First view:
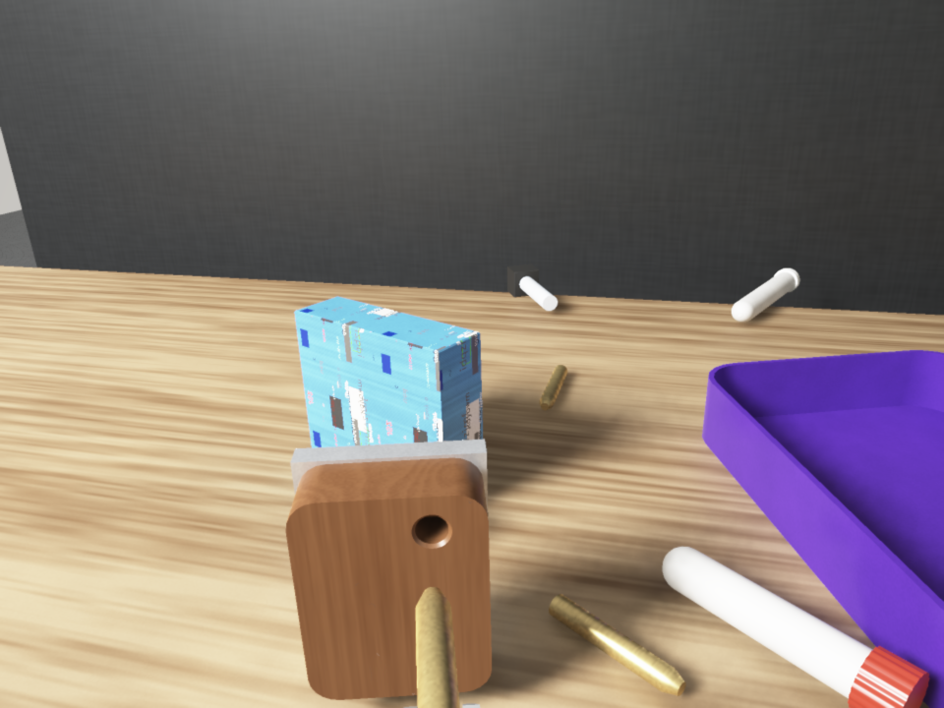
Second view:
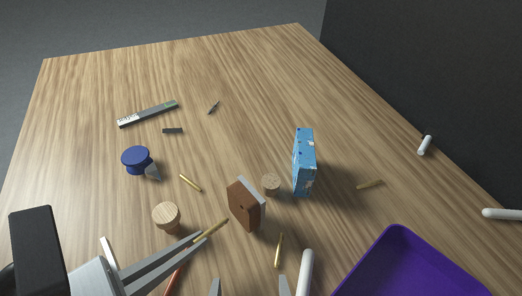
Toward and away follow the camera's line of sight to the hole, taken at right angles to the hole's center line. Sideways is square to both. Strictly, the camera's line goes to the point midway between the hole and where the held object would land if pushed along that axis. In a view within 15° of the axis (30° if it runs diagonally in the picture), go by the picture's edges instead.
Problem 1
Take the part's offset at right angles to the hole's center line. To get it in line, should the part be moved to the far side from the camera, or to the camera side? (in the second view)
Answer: To the camera side, 0.9 mm.
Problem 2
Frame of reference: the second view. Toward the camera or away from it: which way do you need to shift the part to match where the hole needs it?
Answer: Toward
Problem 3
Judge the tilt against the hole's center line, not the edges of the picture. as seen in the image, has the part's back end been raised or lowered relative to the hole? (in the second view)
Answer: it's been lowered.
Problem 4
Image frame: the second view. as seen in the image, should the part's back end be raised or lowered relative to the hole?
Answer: it should be raised.
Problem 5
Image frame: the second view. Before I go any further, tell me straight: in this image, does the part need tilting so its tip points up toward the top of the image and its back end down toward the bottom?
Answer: No
